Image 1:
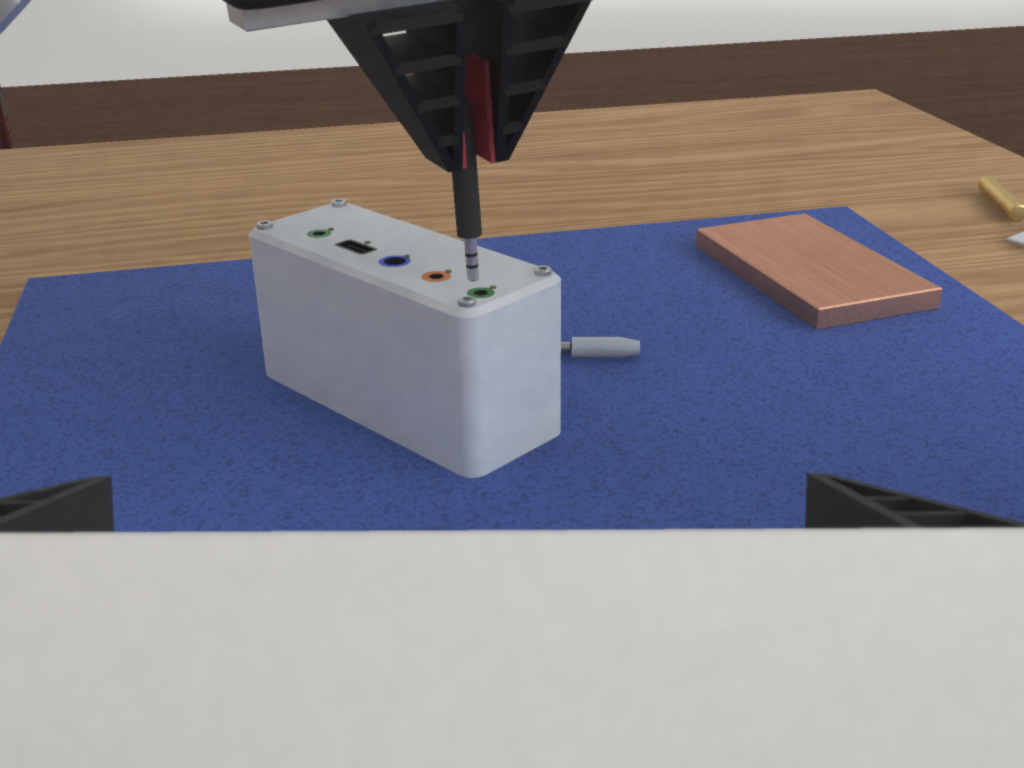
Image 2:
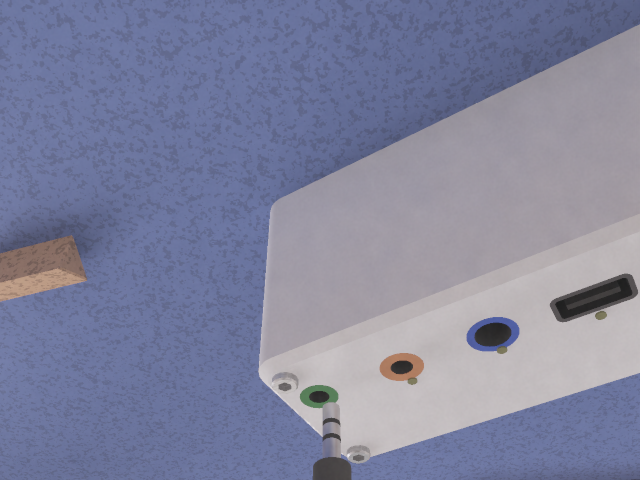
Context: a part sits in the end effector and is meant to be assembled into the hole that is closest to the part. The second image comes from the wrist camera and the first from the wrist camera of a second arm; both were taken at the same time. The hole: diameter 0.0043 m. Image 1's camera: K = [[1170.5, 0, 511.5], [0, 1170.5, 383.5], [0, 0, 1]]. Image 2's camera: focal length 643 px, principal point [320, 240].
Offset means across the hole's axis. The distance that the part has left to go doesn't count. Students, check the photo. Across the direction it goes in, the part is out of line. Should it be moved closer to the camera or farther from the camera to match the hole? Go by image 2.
Farther
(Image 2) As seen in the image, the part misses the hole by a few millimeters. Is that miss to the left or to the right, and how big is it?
To the right, 2.4 mm
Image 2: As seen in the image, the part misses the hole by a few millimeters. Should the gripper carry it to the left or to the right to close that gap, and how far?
To the left, 2.4 mm
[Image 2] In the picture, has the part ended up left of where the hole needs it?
No
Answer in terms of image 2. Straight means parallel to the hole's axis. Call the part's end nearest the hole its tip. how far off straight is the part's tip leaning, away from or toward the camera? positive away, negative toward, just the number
+3°
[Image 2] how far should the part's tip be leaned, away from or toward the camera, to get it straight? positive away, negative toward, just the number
-3°
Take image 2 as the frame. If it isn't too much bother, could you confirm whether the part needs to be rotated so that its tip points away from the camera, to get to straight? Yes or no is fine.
No
